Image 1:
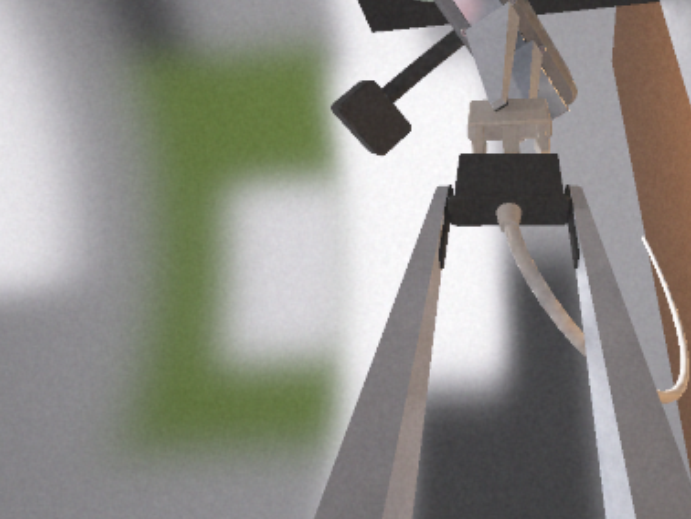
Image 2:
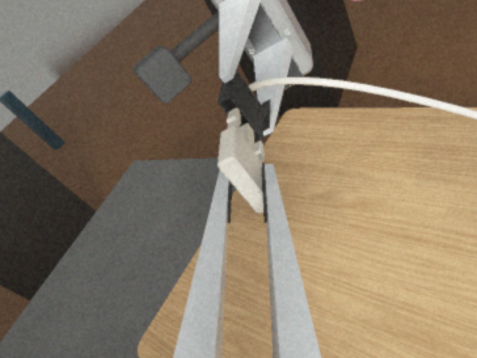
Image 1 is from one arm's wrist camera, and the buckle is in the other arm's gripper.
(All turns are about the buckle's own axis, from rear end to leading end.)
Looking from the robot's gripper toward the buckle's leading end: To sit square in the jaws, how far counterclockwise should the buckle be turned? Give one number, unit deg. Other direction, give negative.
-31

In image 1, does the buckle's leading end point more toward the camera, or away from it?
Toward

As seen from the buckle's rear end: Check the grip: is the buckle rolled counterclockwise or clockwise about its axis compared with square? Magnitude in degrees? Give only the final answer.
Counterclockwise, 31°
